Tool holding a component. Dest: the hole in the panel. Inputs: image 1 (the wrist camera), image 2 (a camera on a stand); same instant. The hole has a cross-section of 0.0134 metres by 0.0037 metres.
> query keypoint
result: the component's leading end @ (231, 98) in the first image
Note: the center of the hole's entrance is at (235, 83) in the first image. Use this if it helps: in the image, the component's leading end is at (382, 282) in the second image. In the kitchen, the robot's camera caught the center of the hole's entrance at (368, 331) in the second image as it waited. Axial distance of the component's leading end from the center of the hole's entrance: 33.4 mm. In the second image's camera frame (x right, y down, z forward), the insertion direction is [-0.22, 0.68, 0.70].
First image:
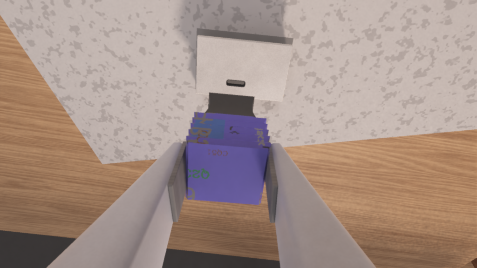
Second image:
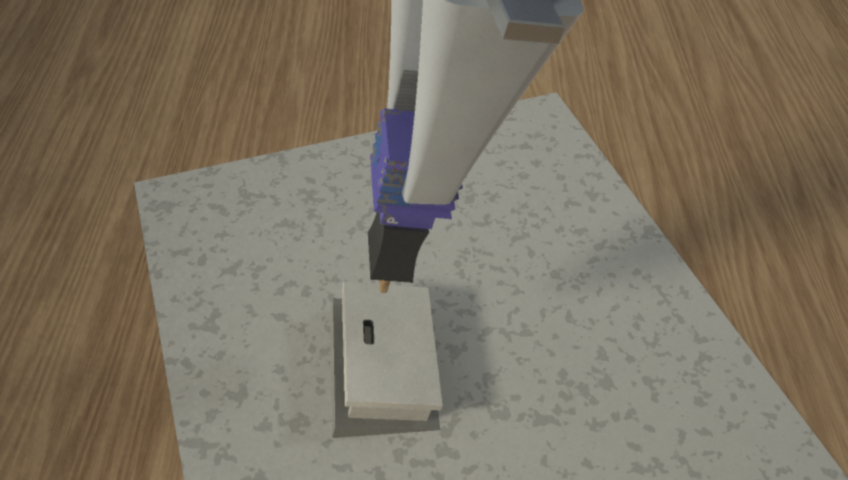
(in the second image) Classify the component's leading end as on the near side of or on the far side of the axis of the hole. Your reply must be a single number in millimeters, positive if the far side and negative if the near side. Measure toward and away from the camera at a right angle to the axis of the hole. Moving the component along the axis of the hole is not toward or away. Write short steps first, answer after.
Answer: The second image: tip at (382, 282), hole at (368, 331)
The first image: tip at (231, 98), hole at (235, 83)
Let g be the gap along the axis, d the offset away from the second image's camera, and s the offset to the right in the second image
s ≈ 0.0 mm
In the second image it looks 22.9 mm out along the axis: 0.62 g + 0.78 d = 22.9
In the first image it looks -2.5 mm across the axis (right is positive): -0.95 d + 0.3 s = -2.5
Solving: g = 33.6 mm, d = 2.6 mm
Answer: 2.6

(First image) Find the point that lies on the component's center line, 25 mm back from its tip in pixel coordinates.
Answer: (230, 114)

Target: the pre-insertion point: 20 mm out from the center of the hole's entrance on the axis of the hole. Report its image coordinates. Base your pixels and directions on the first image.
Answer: (235, 92)

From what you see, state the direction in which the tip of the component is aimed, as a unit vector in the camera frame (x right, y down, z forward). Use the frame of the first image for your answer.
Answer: [0.00, -0.48, 0.88]

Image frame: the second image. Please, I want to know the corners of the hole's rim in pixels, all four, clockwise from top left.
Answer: (364, 320), (371, 320), (373, 343), (365, 343)

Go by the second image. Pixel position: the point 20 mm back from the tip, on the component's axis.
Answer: (391, 252)

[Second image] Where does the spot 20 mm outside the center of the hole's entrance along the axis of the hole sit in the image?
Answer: (376, 305)

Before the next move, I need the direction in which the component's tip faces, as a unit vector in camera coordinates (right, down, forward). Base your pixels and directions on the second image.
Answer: [-0.22, 0.68, 0.70]

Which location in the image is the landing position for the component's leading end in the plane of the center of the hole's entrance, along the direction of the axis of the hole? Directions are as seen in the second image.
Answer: (369, 327)

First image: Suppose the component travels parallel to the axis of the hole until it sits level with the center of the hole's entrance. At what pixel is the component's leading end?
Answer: (232, 82)

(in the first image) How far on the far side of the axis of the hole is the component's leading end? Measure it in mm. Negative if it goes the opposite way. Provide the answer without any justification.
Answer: -0.8

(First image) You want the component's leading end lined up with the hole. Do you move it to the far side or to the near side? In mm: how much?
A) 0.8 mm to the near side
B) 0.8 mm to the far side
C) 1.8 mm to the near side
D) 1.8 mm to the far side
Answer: B
